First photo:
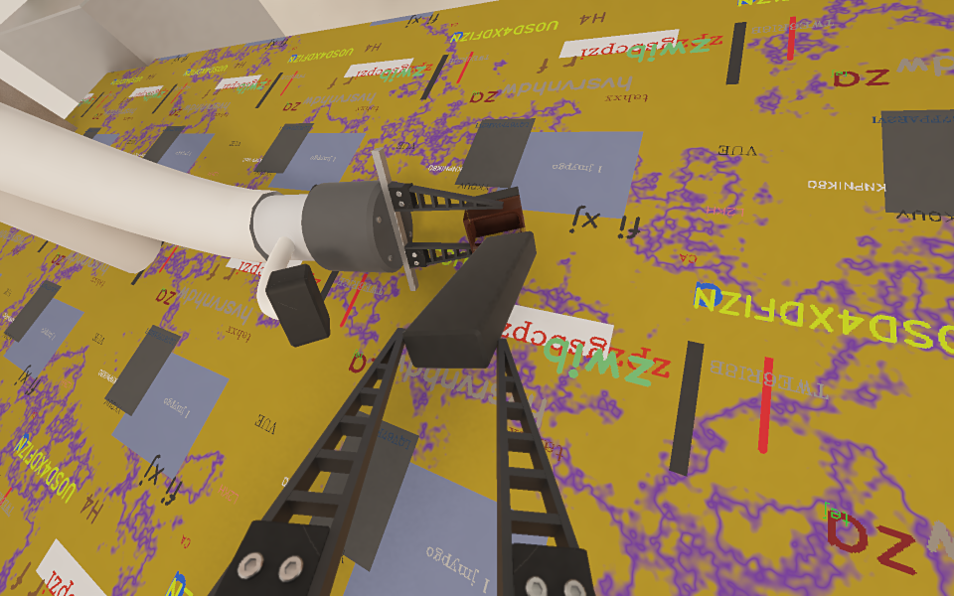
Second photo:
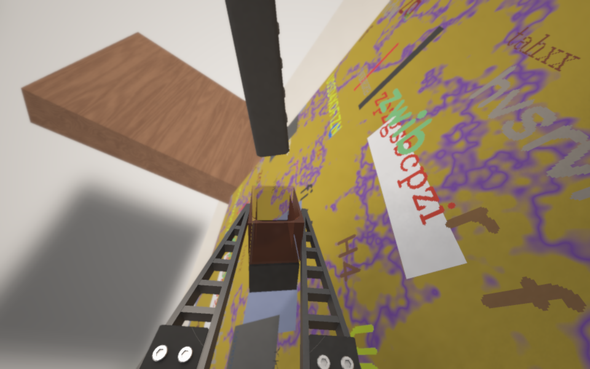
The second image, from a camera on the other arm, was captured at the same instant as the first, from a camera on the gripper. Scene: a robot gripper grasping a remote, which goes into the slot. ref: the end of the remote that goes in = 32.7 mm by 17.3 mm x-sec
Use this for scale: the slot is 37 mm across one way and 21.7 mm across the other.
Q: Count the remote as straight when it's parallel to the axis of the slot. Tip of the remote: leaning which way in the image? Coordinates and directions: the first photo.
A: Right
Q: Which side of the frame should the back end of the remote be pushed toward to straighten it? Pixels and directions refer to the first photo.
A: Right
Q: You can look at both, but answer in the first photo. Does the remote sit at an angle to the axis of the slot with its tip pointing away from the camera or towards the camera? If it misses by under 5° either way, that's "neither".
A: Away
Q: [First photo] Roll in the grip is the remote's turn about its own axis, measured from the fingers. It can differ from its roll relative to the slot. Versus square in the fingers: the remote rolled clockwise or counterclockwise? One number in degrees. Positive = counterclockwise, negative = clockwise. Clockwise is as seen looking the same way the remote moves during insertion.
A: 20
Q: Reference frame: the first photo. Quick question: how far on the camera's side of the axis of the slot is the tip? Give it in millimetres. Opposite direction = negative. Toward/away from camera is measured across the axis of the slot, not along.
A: 4.0
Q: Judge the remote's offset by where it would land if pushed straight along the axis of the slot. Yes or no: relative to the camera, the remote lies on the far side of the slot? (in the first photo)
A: No
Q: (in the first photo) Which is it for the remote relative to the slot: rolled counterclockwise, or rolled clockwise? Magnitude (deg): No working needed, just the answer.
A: 0°
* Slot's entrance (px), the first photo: [495, 231]
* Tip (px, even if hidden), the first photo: [511, 246]
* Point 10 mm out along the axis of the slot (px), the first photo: [496, 237]
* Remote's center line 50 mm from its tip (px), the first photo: [491, 276]
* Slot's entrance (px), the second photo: [274, 201]
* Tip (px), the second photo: [272, 142]
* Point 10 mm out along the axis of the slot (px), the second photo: [275, 186]
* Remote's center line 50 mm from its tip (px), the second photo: [256, 37]
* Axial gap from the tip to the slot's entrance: 32.7 mm
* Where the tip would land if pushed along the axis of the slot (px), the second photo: [270, 193]
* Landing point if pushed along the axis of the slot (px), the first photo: [509, 226]
